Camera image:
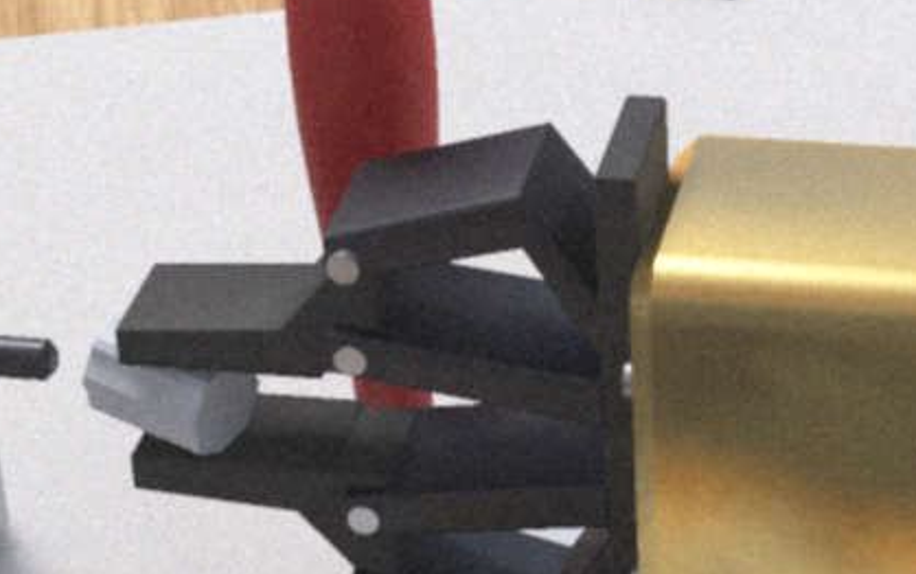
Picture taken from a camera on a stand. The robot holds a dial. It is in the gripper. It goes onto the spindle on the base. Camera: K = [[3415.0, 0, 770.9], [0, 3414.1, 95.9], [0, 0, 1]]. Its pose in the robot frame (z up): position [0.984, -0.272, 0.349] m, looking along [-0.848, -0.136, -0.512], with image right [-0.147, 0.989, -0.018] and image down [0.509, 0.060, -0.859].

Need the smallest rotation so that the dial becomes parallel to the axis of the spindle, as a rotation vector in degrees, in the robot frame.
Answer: [4, 0, 21]
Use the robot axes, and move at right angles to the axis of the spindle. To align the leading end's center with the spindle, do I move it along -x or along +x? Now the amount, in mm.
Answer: 2.0 mm +x
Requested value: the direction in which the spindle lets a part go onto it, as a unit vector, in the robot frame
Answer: [0.00, -1.00, 0.00]
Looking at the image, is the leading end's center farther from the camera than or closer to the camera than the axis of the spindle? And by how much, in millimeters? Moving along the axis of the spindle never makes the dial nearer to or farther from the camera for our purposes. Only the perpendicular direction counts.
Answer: 1.9 mm farther
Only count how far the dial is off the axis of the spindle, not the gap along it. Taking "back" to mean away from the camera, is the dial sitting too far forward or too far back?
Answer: too far back
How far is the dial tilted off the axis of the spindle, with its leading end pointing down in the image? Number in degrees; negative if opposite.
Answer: -16
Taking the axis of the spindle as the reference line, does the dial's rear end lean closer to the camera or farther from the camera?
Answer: Closer
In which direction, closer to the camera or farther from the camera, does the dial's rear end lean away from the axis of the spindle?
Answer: Closer
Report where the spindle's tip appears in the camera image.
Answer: (55, 360)
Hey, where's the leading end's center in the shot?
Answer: (114, 359)
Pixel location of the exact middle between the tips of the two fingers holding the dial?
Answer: (144, 375)
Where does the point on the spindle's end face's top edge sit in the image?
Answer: (56, 347)
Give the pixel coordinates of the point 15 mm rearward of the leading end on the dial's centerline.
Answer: (197, 393)
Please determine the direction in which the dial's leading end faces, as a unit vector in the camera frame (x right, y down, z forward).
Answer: [-0.87, -0.30, 0.38]
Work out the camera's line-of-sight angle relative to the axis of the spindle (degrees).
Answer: 71
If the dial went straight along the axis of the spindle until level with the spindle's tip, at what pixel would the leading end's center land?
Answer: (59, 355)
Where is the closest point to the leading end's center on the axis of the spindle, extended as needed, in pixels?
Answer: (110, 364)
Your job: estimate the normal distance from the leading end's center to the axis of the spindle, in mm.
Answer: 2.1
